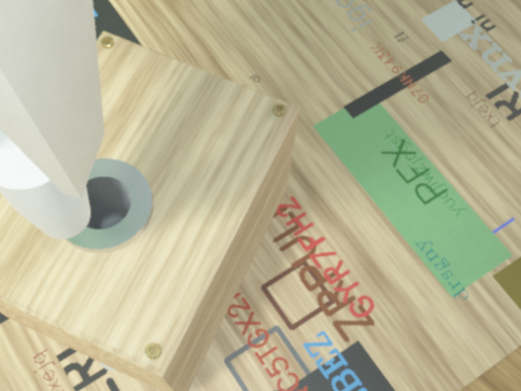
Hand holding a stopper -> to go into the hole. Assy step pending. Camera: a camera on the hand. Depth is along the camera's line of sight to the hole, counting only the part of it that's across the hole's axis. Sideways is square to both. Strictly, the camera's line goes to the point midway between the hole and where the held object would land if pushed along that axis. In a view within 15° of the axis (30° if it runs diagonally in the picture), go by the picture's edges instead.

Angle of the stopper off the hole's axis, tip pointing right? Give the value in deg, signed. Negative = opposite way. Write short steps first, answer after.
Tip at (63, 214)
20 mm back along its center line: (42, 178)
If it were straight, that would be at (39, 178)
The difference has a component of 2.9 px right
At about 4.42 px/mm, that's 2.9 / 4.42 = 0.7 mm
Its top leans asin(0.7 / 20) = 2° that way, so its tip points left
Answer: -2
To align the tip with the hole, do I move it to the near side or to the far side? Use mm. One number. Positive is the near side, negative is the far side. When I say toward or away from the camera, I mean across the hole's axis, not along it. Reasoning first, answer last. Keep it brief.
Tip at (63, 214), hole at (101, 202)
Gap along the axis ≈ 25.7 mm
Pushed straight in, it lands at (88, 250)
Its miss has a component of 35.4 px to the near side
Scale that way ≈ 2.89 px/mm
Offset = 35.4 / 2.89 = 12.2 mm
Answer: -12.2
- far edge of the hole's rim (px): (88, 180)
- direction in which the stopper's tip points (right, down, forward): [-0.05, 0.36, 0.93]
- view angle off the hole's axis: 29 degrees
